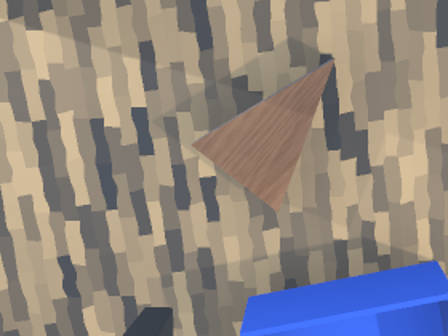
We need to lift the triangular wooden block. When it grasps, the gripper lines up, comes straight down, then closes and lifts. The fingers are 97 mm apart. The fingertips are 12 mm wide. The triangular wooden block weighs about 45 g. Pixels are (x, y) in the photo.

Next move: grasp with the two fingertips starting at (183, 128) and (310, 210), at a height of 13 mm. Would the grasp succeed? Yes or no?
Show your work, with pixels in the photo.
Way in: clear.
The fingers overlap it by 9 mm from their tips.
Width at the pads: 67 mm
Once gripped, the pads press on it about 10° from head-on.
Weight: about 45 g
Center of mass: (269, 137), 27 mm horizontally from the middle of where it's gripped
The pads can hold that.
Answer: Yes
